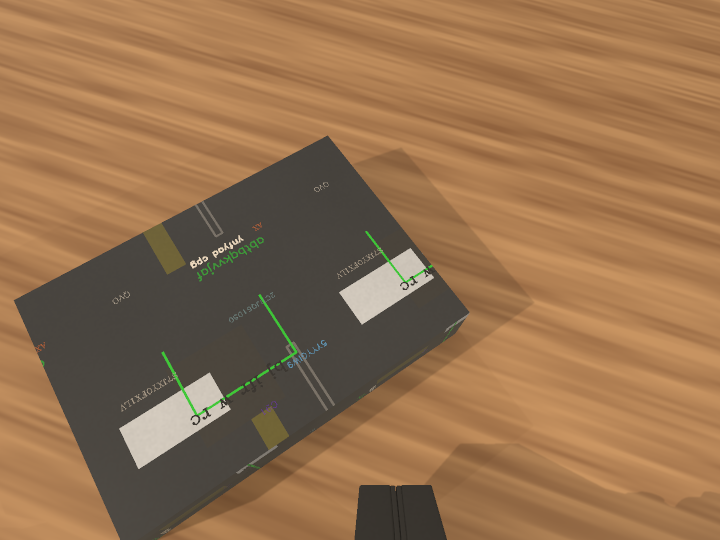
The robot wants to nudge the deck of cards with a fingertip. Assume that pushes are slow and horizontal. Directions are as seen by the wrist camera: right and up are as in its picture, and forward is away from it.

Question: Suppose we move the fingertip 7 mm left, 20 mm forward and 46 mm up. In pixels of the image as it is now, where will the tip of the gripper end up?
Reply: (359, 293)

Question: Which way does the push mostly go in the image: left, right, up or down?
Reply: up

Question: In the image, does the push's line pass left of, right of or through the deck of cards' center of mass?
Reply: Right of it

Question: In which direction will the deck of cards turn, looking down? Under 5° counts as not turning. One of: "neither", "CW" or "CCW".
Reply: CCW

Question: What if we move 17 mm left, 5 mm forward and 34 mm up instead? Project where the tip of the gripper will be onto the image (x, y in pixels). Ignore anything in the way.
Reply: (311, 353)

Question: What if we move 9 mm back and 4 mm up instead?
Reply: (395, 521)

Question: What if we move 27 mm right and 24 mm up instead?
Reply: (526, 402)

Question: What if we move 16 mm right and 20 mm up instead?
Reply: (471, 423)
